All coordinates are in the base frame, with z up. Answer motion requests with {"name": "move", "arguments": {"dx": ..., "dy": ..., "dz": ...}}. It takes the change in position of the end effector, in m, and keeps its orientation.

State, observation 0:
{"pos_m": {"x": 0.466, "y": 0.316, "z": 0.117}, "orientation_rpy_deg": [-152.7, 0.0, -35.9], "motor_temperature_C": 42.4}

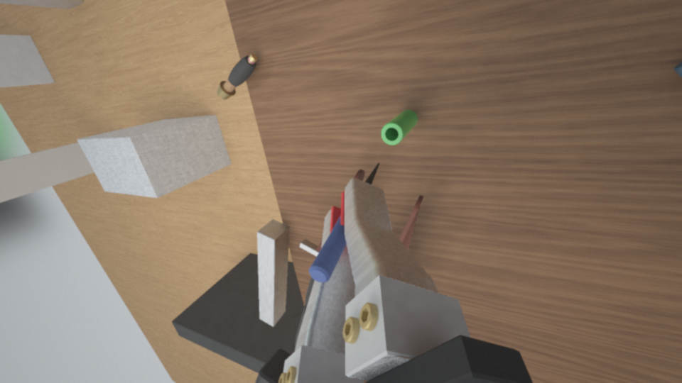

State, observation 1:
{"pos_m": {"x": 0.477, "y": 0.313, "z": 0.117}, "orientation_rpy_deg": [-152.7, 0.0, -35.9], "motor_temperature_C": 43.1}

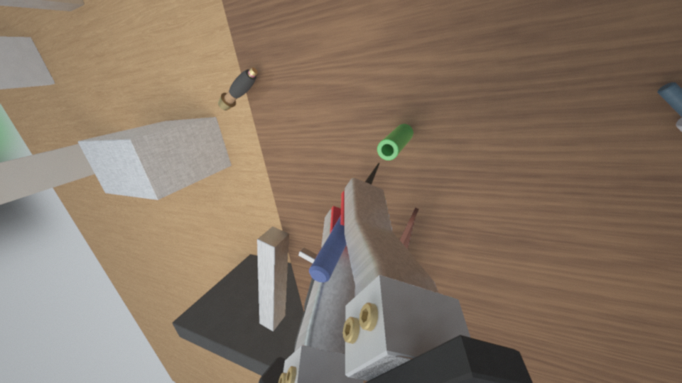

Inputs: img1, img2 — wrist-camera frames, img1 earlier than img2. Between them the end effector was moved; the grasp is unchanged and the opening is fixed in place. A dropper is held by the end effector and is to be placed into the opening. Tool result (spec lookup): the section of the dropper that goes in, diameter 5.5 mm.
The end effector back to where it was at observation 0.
{"name": "move", "arguments": {"dx": -0.011, "dy": 0.003, "dz": 0.000}}
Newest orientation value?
[-152.7, 0.0, -35.9]
